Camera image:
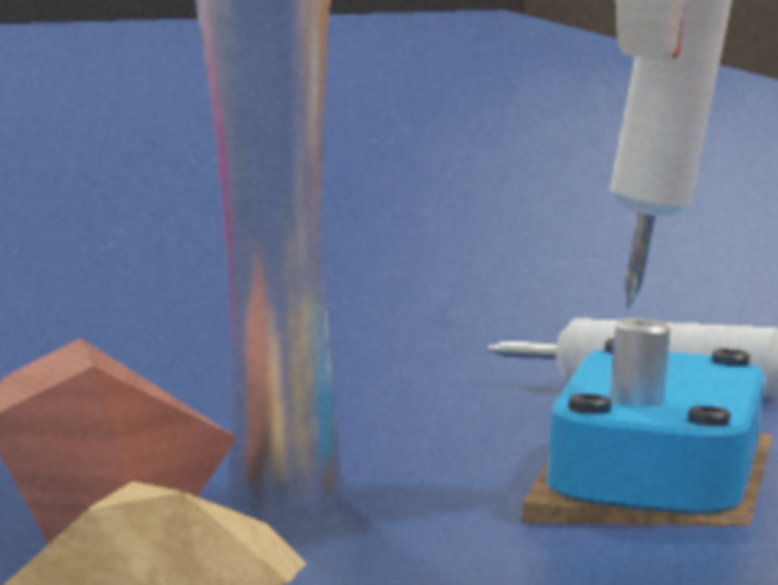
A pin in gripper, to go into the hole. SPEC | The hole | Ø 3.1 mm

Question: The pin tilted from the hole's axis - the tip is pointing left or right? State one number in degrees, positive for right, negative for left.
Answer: -6
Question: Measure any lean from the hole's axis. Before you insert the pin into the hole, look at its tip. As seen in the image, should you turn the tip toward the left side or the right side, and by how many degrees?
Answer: The right side, 6 degrees
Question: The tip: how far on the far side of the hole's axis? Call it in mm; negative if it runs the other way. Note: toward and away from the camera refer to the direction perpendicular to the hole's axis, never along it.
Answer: +8.8
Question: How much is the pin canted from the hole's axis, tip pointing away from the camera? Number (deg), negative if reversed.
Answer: -1
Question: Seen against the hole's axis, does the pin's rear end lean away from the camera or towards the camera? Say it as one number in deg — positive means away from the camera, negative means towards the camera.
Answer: +1
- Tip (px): (628, 309)
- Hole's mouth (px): (643, 323)
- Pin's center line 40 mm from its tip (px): (683, 28)
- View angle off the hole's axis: 79°
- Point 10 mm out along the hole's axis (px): (649, 252)
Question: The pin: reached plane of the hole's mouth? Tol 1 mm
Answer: Yes
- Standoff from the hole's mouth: 0.2 mm
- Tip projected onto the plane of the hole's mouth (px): (628, 310)
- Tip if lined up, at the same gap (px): (643, 322)
